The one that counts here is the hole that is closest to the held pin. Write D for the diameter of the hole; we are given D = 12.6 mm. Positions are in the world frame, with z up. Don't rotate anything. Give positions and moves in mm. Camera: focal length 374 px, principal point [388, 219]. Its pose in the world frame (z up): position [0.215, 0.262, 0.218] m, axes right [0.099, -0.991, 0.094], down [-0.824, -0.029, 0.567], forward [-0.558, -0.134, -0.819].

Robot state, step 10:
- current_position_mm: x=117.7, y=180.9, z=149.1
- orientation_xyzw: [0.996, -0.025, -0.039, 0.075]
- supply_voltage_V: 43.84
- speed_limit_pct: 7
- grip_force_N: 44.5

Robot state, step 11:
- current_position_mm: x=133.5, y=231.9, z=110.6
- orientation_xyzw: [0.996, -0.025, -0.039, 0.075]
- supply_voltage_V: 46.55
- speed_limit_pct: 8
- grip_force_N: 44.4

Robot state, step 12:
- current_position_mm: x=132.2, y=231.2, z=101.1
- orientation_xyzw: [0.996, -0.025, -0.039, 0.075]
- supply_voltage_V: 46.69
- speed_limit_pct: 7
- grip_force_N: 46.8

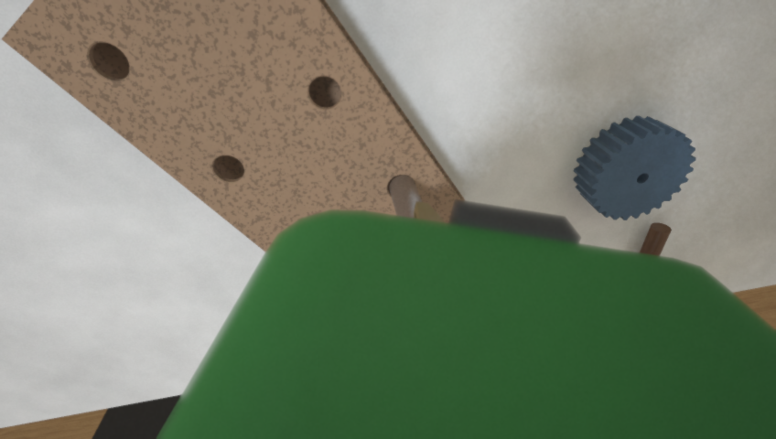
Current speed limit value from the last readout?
7%
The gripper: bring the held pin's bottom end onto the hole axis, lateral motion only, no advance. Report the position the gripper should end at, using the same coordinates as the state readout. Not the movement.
x=131.5, y=231.5, z=101.1
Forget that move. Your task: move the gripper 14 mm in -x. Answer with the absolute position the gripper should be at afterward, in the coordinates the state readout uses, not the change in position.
x=118.2, y=231.2, z=101.1
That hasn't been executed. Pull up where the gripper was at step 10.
x=117.7, y=180.9, z=149.1
